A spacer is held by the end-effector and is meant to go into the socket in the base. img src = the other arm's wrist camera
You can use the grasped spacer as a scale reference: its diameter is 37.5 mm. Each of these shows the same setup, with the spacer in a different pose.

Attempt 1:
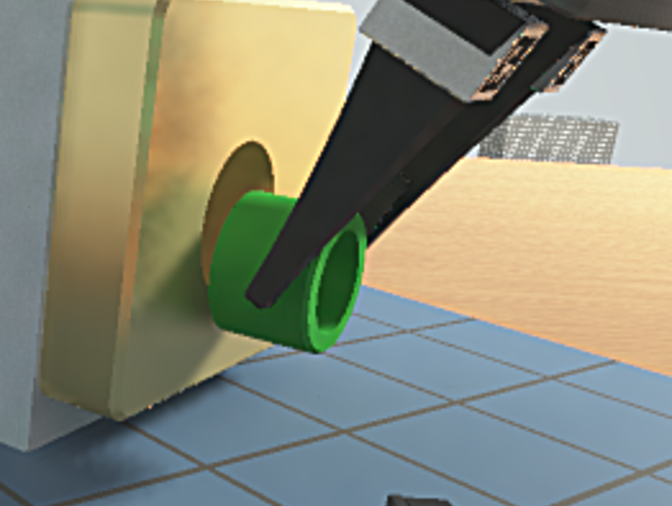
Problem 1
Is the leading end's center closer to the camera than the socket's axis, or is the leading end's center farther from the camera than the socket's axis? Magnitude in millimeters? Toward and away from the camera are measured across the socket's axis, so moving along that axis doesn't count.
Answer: 1.8 mm farther
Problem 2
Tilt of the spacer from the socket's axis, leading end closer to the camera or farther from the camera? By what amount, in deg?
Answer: 0 degrees
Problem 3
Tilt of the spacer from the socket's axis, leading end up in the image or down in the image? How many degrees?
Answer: 0 degrees
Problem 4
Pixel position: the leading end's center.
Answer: (242, 261)
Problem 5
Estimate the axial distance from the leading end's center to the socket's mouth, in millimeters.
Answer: 2.8

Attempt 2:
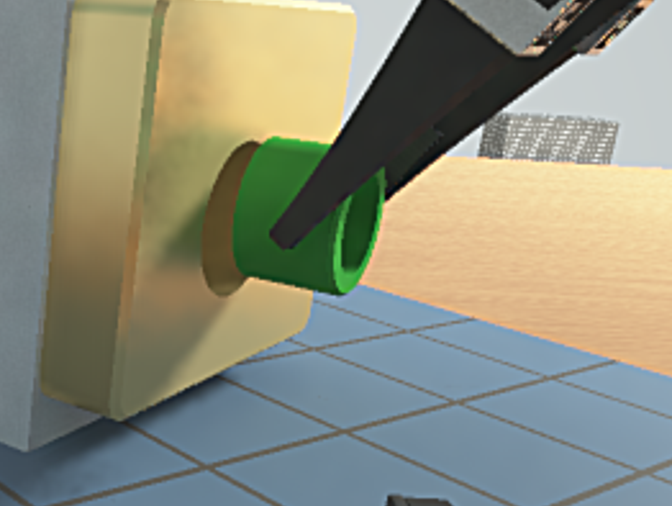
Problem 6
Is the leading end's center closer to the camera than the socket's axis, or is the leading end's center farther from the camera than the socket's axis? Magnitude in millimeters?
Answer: 6.4 mm farther
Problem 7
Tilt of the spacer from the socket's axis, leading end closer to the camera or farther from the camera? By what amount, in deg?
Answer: 2 degrees closer
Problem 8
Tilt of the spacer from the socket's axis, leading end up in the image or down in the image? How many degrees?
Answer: 0 degrees
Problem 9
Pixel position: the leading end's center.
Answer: (263, 207)
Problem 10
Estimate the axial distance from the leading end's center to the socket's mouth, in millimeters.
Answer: 2.9

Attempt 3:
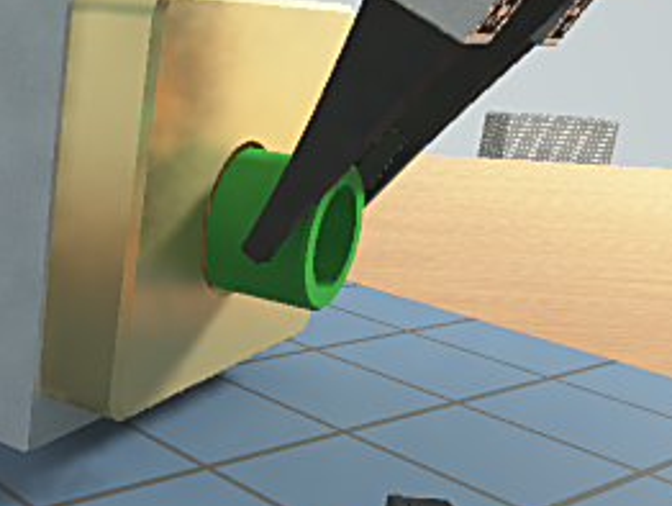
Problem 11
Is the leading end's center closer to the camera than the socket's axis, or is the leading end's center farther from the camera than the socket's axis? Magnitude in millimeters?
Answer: 0.0 mm
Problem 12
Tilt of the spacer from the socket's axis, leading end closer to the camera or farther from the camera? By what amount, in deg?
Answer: 0 degrees
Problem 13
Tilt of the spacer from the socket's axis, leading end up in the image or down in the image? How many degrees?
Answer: 0 degrees
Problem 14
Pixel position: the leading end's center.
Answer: (239, 219)
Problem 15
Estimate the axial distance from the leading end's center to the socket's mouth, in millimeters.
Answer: 0.2

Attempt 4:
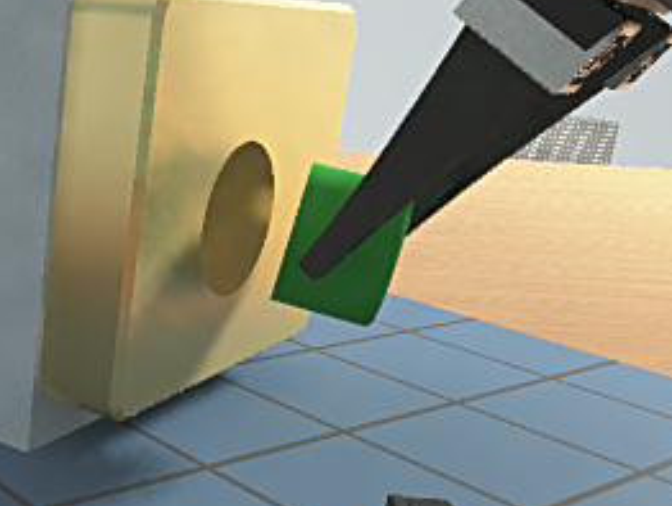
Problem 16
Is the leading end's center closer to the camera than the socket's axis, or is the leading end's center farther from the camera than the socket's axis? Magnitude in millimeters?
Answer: 9.2 mm farther
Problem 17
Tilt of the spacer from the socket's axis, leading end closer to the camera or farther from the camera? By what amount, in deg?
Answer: 21 degrees closer
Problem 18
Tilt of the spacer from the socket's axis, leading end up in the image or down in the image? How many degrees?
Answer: 4 degrees up
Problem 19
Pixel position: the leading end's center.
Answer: (291, 231)
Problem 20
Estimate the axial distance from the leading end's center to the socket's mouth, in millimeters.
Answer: 10.7

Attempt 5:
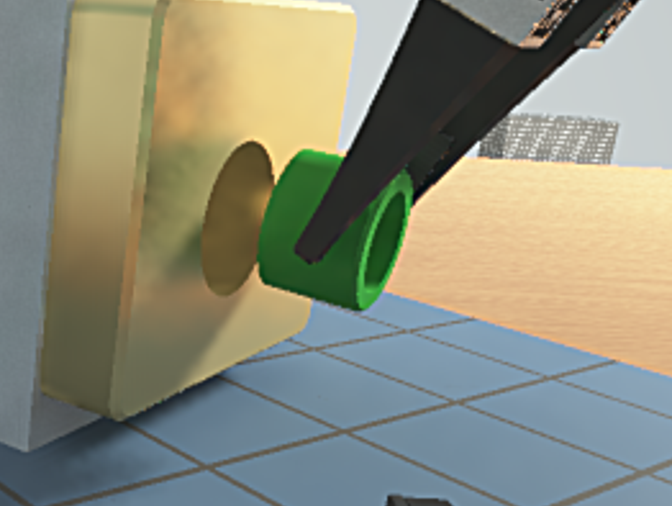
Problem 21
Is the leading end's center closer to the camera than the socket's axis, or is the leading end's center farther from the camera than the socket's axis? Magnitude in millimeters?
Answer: 12.3 mm farther
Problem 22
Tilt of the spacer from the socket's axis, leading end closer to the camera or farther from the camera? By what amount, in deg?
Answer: 3 degrees closer
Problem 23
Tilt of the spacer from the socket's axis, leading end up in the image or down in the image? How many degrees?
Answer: 4 degrees up
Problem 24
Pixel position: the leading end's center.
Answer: (288, 218)
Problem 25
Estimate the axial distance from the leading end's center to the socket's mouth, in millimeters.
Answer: 8.0

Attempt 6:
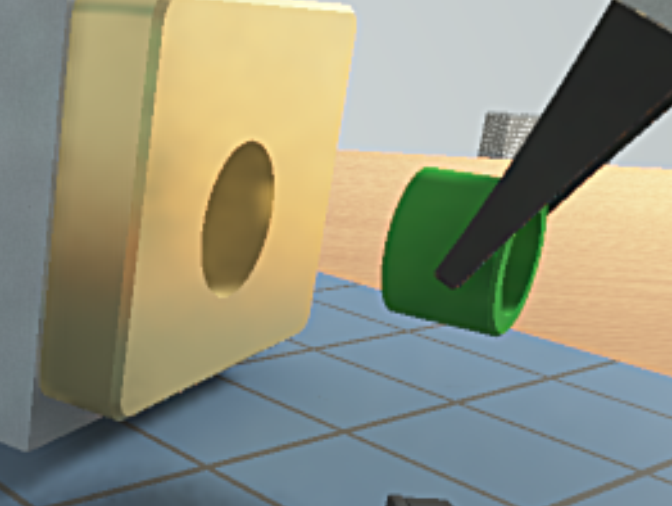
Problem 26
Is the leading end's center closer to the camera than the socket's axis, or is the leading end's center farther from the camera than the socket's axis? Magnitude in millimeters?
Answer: 17.9 mm farther
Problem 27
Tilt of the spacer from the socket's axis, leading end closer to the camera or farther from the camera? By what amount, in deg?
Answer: 2 degrees farther
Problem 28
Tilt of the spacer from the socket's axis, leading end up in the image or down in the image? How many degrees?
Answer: 1 degree up
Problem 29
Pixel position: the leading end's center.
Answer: (412, 240)
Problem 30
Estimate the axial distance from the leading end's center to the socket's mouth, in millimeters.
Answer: 38.3
